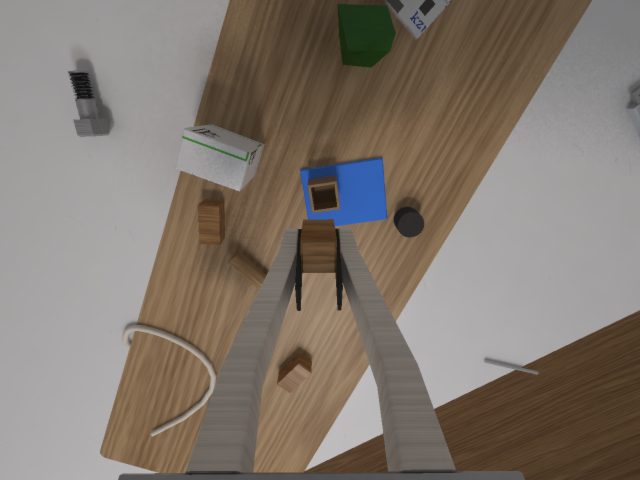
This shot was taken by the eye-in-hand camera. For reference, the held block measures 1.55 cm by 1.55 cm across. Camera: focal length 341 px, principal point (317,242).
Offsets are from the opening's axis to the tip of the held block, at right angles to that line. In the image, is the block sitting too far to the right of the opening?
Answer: No
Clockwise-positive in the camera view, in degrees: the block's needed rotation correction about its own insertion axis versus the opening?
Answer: -8°
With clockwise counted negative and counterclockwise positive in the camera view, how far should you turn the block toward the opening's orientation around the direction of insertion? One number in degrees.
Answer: +8°
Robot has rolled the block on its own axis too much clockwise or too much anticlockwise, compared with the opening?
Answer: clockwise
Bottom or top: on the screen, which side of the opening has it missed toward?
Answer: bottom
